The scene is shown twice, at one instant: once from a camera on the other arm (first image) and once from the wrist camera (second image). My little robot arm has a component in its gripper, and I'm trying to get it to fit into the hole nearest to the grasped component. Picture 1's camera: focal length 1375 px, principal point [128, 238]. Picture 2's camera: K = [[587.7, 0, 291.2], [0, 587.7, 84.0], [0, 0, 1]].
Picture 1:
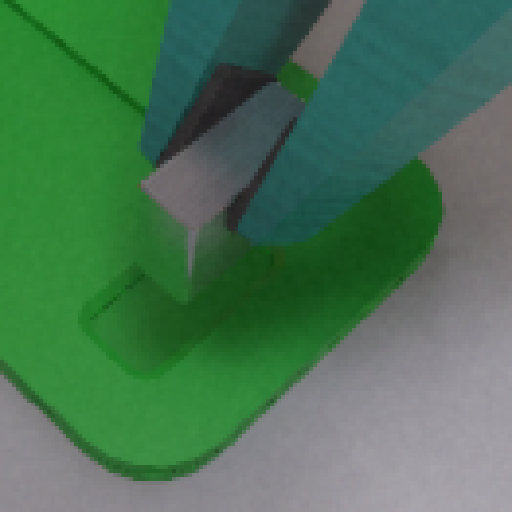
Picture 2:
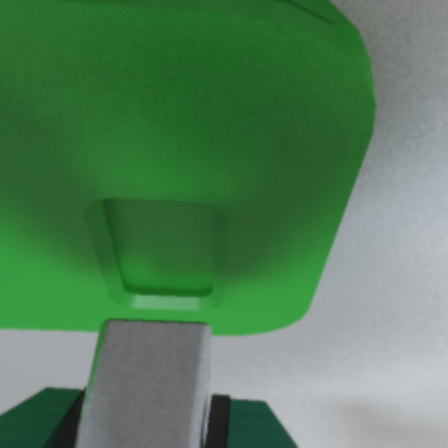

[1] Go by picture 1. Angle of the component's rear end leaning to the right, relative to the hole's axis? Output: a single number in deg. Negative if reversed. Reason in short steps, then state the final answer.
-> Leading end at [221, 229]
20 mm back along its center line: [234, 152]
If it were straight, that would be at [232, 156]
The difference has a component of 2.6 px to the right
At about 6.89 px/mm, that's 2.6 / 6.89 = 0.4 mm
Its rear end leans asin(0.4 / 20) = 1° that way, so its leading end points to the left
Final answer: +1
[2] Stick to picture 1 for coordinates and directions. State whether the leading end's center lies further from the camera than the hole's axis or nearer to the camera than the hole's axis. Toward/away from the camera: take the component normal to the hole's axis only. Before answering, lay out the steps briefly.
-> Picture 1: leading end at [221, 229], hole at [184, 286]
Picture 2: leading end at [163, 365], hole at [162, 263]
Let g be the gap along the axis, d the offset away from picture 1's camera, and s the offset to the right in picture 1
s ≈ 4.9 mm
In picture 1 it looks 9.5 mm out along the axis: 0.5 g + 0.86 d - 0.02 s = 9.5
In picture 2 it looks 11.8 mm out along the axis: 0.92 g - 0.29 d - 0.28 s = 11.8
Solving: g = 15.1 mm, d = 2.4 mm
Final answer: Further
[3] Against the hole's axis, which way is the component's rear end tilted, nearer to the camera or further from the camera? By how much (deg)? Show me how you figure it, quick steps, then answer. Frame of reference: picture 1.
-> If it were straight, the component would be seen about 33° from end-on
It's seen about 35° from end-on
Its rear end leans 35 - 33 = 2° further from the camera, so its leading end points nearer to the camera
Final answer: Further, 2 degrees
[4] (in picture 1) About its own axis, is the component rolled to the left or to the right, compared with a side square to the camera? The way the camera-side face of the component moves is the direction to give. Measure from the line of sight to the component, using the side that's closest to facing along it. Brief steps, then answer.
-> Across its leading end, its midline runs from [197, 209] to [246, 250]
Square to the camera, that would run from [188, 224] to [254, 235]
So it's rolled about 35° to the left
Final answer: Left
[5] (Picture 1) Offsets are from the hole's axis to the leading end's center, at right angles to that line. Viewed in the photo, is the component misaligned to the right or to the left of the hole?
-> Right
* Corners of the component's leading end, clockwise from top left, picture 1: [133, 261], [257, 160], [306, 199], [182, 304]
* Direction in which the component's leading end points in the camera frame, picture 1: [-0.04, 0.56, 0.83]
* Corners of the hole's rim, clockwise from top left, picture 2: [96, 204], [213, 211], [211, 306], [123, 303]
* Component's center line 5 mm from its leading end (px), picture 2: [156, 411]
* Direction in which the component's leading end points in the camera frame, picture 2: [0.00, -0.73, 0.68]
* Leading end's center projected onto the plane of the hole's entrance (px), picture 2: [178, 249]
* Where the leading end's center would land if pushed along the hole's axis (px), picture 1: [214, 278]
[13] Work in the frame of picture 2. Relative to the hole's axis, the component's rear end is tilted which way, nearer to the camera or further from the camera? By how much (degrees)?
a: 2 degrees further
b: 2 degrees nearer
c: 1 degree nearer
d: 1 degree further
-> b
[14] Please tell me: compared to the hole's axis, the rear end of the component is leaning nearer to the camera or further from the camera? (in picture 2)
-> Nearer
